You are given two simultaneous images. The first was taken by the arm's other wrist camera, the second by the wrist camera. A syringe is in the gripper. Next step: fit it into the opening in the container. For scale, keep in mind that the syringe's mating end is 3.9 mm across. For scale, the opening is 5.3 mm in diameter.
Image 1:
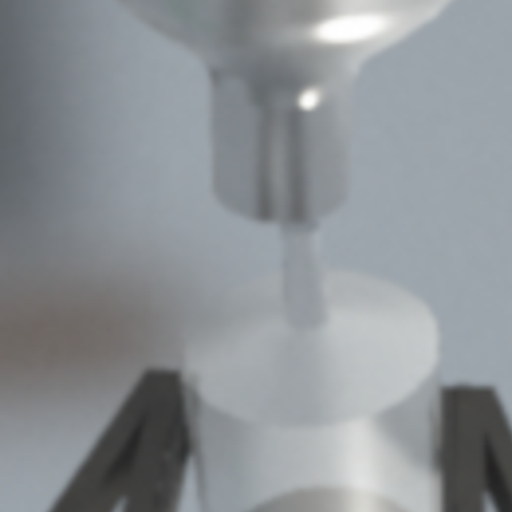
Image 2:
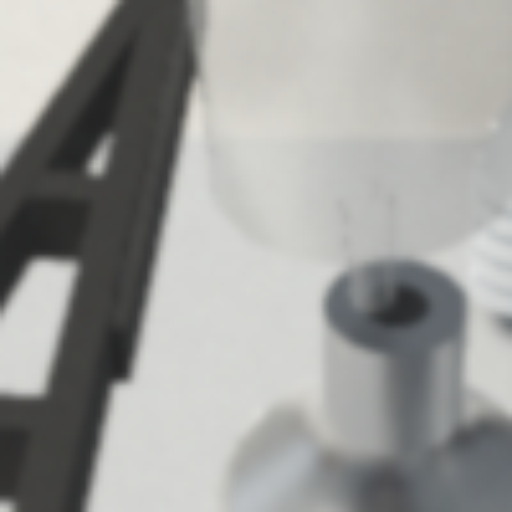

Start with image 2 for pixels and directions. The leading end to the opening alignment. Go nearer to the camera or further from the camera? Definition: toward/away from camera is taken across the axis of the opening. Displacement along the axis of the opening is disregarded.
Further
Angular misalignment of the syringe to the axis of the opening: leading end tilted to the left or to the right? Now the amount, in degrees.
4° right
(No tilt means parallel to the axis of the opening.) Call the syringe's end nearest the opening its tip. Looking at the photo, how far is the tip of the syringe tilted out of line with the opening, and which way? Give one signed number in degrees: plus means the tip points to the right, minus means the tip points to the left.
4°
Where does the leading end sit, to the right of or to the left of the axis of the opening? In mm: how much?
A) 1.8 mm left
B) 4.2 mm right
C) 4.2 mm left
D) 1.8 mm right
A
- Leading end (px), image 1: (300, 225)
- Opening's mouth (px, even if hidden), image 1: (281, 187)
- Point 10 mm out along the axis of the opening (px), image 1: (281, 285)
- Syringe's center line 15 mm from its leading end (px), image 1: (310, 365)
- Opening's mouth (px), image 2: (396, 305)
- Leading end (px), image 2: (372, 298)
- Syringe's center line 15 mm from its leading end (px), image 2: (364, 140)
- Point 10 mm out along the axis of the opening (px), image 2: (400, 205)
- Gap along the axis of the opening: 2.3 mm
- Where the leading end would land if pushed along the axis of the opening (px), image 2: (372, 321)
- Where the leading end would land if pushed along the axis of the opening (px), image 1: (301, 201)
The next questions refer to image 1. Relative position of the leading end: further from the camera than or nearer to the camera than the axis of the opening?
Nearer
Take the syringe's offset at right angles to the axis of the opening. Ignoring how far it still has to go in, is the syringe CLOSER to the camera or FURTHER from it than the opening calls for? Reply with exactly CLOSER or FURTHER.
CLOSER
